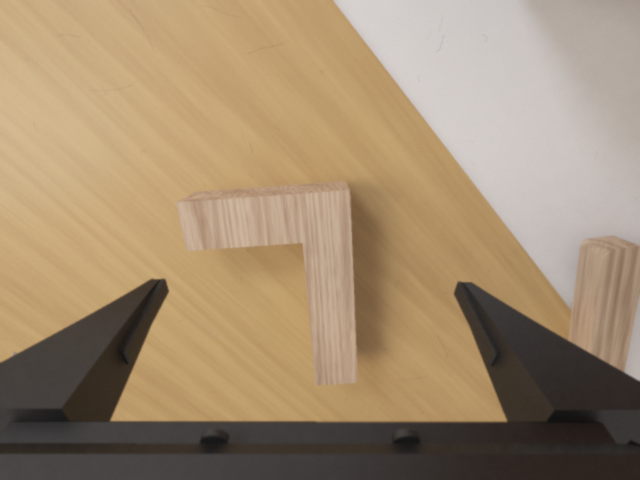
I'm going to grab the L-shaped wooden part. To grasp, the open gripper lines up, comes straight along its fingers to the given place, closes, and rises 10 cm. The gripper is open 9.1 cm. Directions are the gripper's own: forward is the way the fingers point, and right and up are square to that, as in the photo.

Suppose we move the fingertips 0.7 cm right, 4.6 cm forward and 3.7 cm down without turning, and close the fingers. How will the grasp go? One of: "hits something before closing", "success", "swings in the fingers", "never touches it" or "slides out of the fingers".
never touches it

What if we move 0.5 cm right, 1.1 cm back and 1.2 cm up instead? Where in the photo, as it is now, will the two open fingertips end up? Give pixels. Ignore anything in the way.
(163, 277) and (497, 281)

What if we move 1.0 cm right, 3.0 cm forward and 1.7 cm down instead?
(228, 268) and (445, 270)

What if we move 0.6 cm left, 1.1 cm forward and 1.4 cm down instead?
(170, 291) and (418, 294)

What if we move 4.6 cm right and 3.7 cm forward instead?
(314, 225) and (535, 228)

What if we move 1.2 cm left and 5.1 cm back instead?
(9, 462) and (484, 462)

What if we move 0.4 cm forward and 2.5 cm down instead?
(187, 329) and (435, 331)

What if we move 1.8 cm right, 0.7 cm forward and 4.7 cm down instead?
(245, 361) and (466, 362)

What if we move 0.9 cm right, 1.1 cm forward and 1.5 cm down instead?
(211, 296) and (459, 298)
